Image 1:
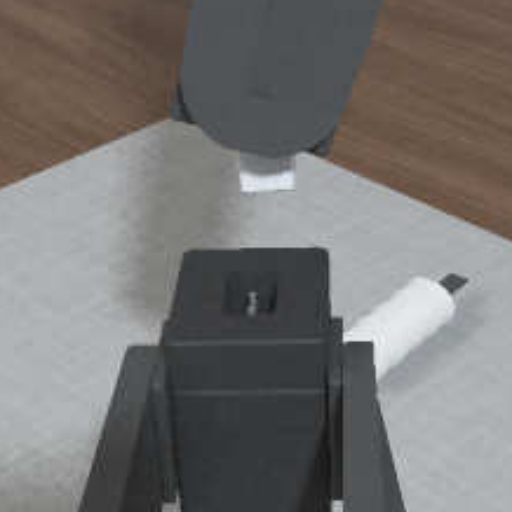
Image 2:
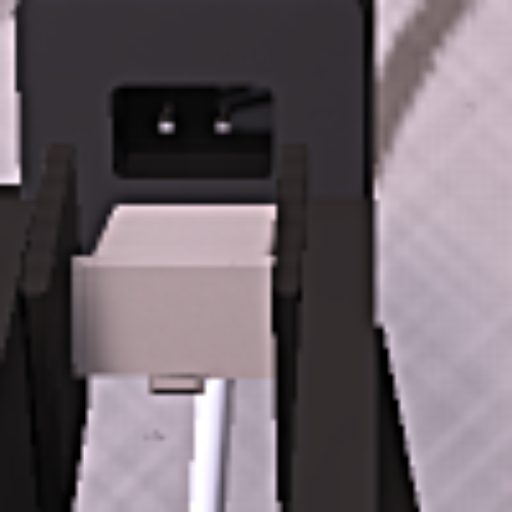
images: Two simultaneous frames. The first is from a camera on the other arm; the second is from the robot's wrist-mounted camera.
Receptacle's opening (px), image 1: [250, 291]
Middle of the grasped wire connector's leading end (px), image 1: [269, 172]
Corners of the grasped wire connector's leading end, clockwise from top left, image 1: [247, 156], [296, 152], [294, 190], [241, 194]
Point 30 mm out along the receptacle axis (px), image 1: [238, 83]
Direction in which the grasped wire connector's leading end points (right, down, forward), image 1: [0.08, 0.88, 0.48]
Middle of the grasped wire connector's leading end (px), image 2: [198, 251]
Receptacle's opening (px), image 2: [192, 132]
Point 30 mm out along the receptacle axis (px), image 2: [154, 272]
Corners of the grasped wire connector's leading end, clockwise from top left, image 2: [113, 202], [282, 203], [283, 300], [115, 299]
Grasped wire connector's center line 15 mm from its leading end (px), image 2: [176, 318]
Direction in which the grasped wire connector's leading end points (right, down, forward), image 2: [0.05, -0.17, 0.98]
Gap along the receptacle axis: 17 mm
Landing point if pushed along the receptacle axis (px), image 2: [216, 174]
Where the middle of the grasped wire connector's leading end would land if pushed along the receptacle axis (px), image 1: [275, 284]
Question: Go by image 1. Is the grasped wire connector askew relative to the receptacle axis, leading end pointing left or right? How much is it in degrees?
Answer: Right, 3°
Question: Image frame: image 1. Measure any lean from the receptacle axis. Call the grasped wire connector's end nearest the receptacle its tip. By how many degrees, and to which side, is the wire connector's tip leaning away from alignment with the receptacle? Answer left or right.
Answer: 3 degrees, right
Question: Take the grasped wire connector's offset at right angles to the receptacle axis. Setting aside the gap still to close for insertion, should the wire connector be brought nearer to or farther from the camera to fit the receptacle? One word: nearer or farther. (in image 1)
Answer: nearer
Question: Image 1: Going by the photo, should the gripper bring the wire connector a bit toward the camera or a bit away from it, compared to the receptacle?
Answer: A bit toward the camera, 1 mm.
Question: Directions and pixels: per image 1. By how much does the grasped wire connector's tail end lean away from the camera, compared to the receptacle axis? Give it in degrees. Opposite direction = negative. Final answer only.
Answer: -1
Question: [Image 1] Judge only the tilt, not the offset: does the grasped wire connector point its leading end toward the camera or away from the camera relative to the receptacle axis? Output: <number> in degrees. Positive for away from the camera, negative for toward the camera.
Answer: +1
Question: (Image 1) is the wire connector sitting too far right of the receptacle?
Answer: yes
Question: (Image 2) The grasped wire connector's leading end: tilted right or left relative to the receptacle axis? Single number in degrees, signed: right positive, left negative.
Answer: +2
